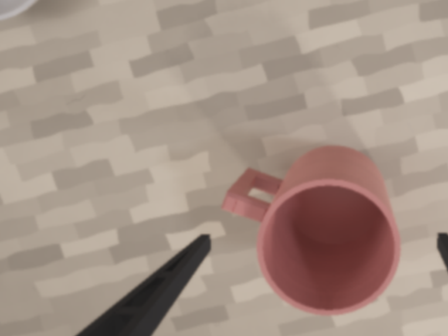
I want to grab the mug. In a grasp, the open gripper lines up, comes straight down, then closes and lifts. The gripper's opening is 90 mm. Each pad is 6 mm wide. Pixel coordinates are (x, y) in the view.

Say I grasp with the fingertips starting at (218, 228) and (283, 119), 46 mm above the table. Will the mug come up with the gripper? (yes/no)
yes
